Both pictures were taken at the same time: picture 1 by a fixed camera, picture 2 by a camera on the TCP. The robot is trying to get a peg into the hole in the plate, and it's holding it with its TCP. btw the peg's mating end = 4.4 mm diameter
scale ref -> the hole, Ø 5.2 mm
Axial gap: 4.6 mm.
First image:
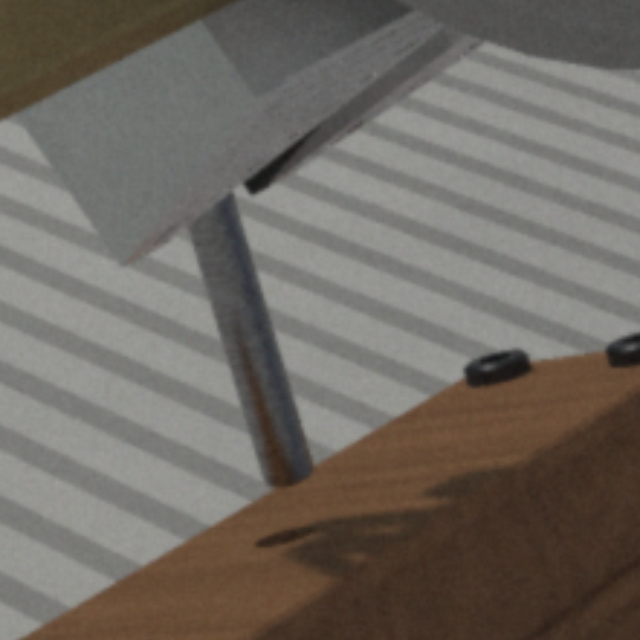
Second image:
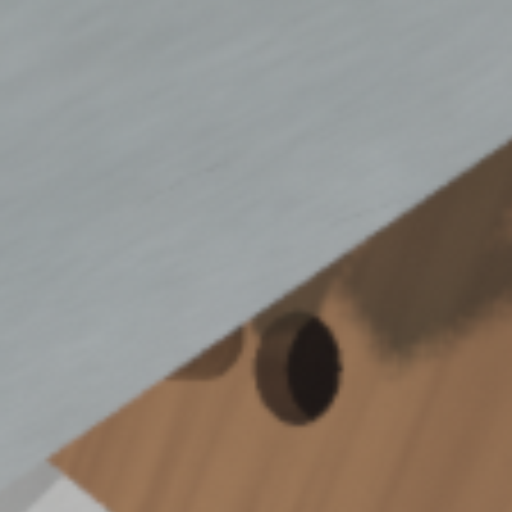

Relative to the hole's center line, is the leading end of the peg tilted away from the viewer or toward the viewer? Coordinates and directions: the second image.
Away

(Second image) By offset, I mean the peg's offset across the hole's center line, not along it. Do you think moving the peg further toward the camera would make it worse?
No

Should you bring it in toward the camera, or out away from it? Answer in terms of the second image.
In toward the camera
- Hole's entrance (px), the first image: (285, 537)
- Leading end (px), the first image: (290, 478)
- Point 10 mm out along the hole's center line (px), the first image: (254, 422)
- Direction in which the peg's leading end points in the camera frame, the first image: [0.28, 0.88, 0.38]
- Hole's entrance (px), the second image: (297, 368)
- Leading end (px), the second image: (207, 331)
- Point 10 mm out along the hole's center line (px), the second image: (132, 363)
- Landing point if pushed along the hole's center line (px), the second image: (280, 334)
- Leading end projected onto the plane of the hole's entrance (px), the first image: (303, 529)

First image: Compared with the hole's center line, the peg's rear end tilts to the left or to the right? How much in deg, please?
Left, 2°

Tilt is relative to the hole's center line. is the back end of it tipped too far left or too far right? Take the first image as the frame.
left
